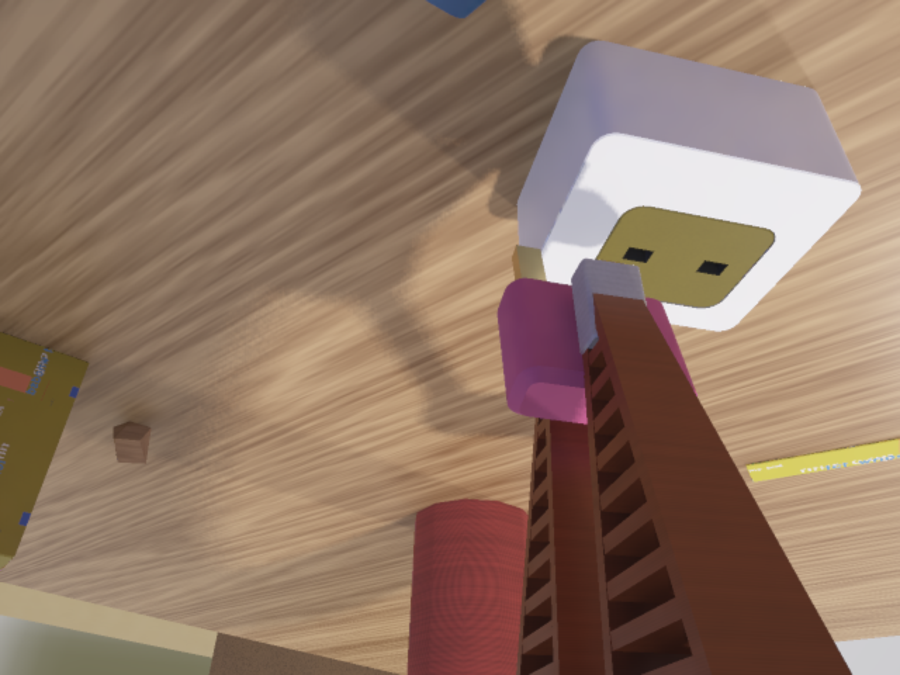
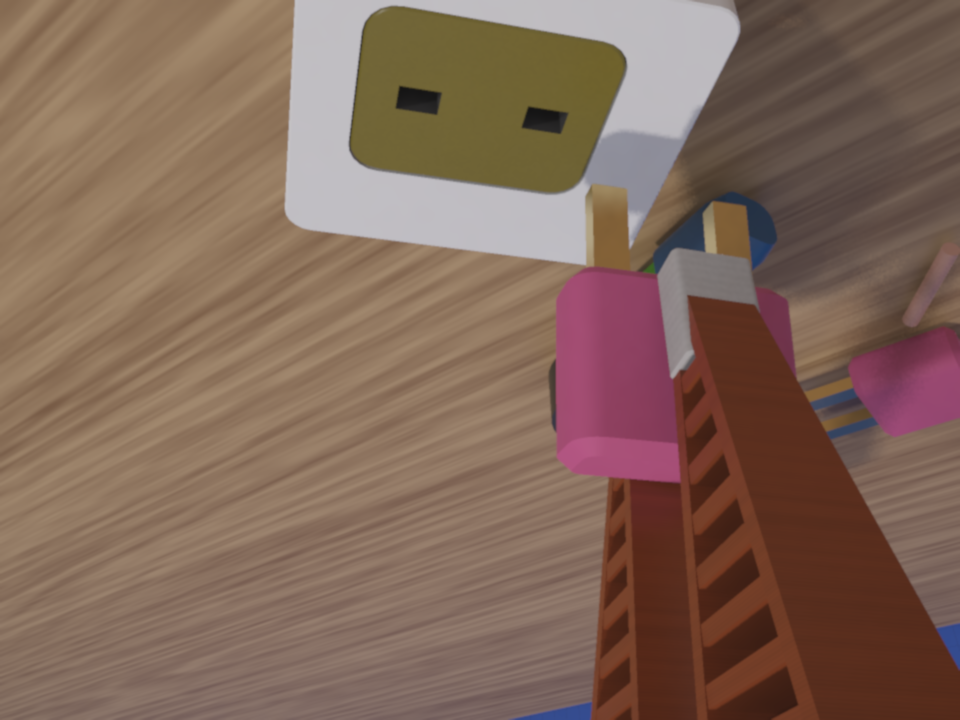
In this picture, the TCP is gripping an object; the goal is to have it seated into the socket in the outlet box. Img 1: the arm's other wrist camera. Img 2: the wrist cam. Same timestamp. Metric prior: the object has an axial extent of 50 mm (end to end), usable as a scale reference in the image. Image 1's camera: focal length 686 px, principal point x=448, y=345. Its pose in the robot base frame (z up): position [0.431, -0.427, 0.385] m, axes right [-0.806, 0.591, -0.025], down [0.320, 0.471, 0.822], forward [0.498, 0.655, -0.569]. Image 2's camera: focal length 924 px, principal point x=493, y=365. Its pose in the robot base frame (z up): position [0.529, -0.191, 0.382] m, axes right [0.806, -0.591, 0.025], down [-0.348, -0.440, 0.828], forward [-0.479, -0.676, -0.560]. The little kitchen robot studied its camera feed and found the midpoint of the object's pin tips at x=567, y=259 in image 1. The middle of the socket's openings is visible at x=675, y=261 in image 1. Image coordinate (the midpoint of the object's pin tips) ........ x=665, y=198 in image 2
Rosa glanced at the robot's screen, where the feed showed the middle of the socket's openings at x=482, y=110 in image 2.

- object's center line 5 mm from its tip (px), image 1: x=570, y=271
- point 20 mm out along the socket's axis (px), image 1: x=688, y=320
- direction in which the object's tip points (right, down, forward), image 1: [-0.02, -0.69, 0.72]
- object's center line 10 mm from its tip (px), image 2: x=668, y=248
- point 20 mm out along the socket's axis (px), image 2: x=484, y=195
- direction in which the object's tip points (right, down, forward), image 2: [0.02, -0.92, 0.38]
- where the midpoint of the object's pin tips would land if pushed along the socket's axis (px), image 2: x=658, y=157
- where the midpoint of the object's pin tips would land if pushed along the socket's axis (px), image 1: x=564, y=229
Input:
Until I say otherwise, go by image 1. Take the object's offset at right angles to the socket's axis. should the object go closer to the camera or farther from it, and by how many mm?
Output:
farther from the camera, 20.6 mm
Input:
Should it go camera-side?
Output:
No.
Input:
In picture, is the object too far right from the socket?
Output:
No
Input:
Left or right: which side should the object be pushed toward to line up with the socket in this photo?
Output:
right
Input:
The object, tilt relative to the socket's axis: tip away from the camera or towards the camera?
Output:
away
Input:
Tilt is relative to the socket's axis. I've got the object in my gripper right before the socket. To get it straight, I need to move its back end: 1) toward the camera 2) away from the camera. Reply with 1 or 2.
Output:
2
